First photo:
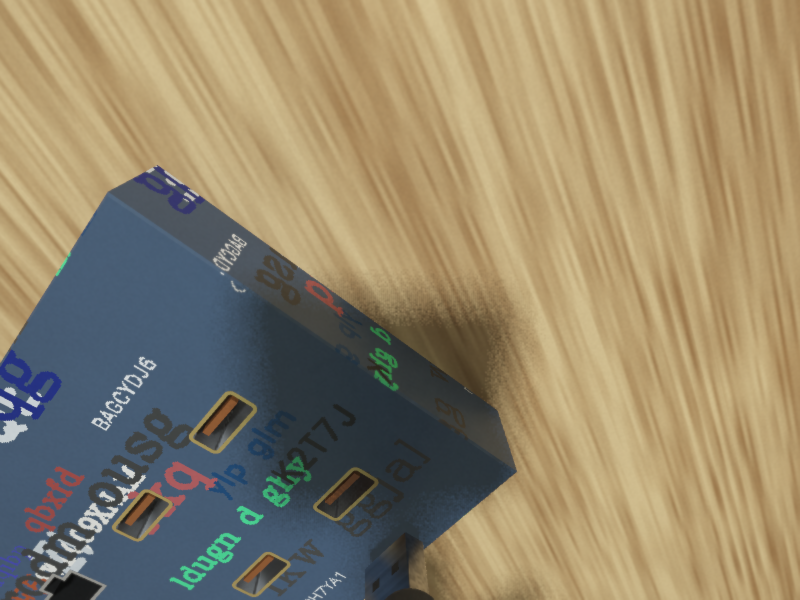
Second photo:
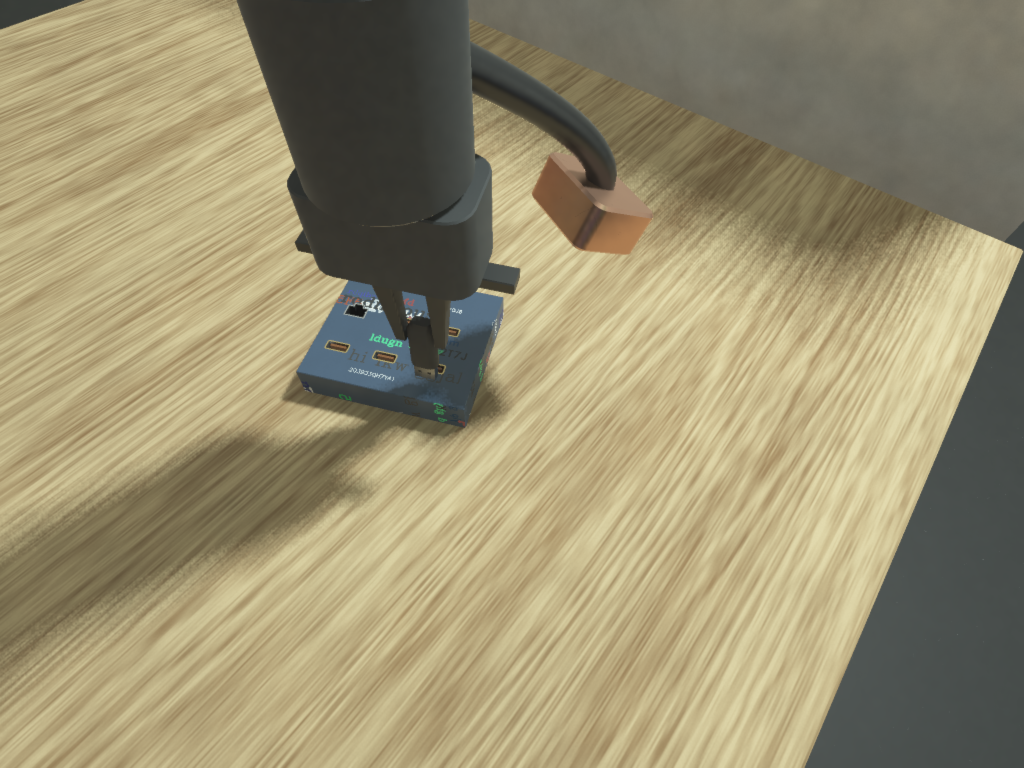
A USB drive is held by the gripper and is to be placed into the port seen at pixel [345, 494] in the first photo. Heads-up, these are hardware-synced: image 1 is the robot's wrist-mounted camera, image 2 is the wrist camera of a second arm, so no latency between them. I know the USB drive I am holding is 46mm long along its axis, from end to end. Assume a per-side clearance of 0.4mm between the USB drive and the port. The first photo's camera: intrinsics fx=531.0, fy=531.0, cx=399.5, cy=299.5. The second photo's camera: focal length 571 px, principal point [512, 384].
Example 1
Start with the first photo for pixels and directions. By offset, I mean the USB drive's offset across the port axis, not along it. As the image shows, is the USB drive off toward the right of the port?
Yes
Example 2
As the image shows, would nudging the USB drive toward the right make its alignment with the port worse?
Yes
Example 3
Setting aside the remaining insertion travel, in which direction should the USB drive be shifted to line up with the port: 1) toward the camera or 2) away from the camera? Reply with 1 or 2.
1
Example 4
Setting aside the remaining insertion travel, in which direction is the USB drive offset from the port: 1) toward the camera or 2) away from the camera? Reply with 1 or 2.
2
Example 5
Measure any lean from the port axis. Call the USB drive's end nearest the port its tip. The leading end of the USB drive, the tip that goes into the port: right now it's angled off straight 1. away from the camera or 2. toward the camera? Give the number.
1
